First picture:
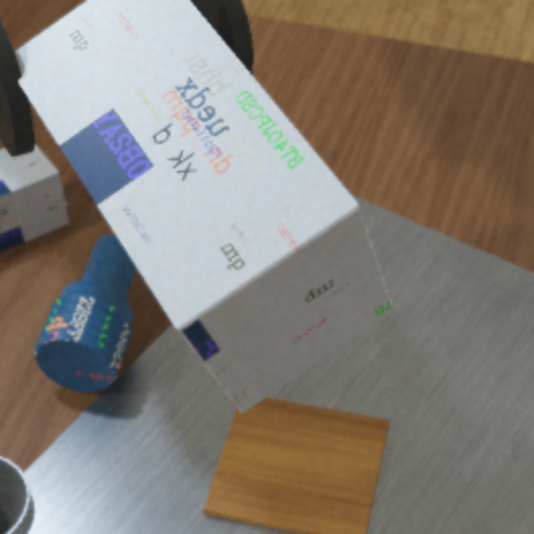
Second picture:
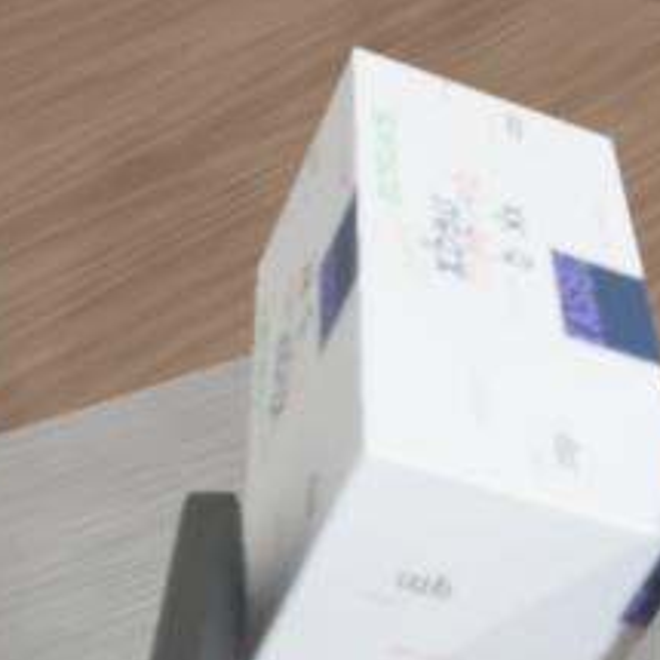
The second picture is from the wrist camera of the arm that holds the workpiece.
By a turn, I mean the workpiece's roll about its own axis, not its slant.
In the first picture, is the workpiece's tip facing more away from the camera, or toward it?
toward

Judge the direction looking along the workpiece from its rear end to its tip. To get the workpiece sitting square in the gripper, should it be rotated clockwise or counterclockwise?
counterclockwise
